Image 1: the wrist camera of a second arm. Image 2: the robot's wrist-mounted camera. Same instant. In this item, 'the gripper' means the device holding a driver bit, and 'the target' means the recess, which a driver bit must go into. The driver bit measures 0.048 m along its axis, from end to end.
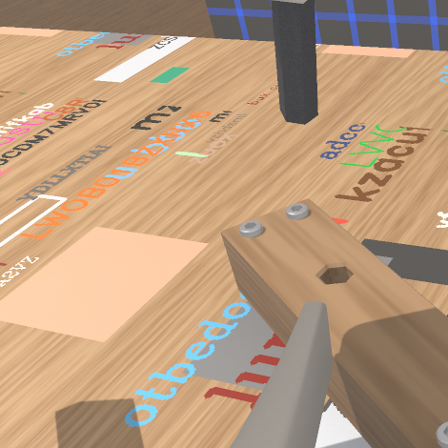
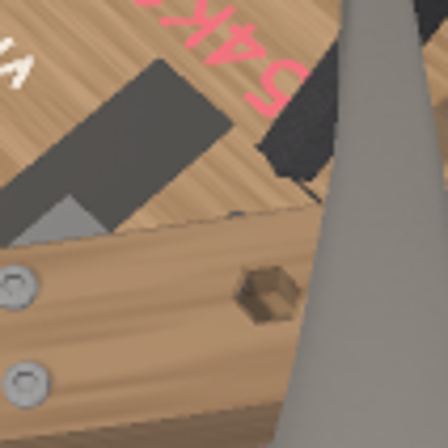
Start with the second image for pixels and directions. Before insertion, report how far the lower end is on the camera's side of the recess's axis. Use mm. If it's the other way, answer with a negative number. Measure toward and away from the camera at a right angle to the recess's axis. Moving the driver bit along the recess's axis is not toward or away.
0.6
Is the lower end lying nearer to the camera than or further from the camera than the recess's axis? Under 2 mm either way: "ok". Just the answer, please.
ok
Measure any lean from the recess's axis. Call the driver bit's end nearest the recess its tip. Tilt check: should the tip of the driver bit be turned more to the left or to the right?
right
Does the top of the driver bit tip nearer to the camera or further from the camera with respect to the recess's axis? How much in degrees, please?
Further, 6.4 deg
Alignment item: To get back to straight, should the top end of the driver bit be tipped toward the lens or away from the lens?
The top end should be tipped 6.4° toward the lens.
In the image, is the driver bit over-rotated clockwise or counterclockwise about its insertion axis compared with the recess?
clockwise
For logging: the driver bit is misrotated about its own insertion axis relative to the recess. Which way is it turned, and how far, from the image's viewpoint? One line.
clockwise 9.1 degrees
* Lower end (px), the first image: [299, 114]
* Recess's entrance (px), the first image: [336, 273]
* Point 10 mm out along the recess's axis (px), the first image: [327, 231]
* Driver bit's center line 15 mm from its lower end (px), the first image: [294, 39]
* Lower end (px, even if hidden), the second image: [291, 153]
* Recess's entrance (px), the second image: [269, 291]
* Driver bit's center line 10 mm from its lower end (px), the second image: [335, 97]
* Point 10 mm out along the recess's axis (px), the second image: [274, 255]
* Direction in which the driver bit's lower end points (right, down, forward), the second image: [-0.32, 0.57, 0.75]
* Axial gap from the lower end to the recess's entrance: 34.5 mm
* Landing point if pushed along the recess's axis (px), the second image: [270, 296]
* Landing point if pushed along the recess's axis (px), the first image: [333, 274]
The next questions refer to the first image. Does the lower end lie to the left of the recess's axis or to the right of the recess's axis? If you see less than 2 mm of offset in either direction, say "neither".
neither
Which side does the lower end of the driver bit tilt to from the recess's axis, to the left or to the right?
Left
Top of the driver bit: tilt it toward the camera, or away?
Away
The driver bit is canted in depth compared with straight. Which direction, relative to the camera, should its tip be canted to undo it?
Toward the camera
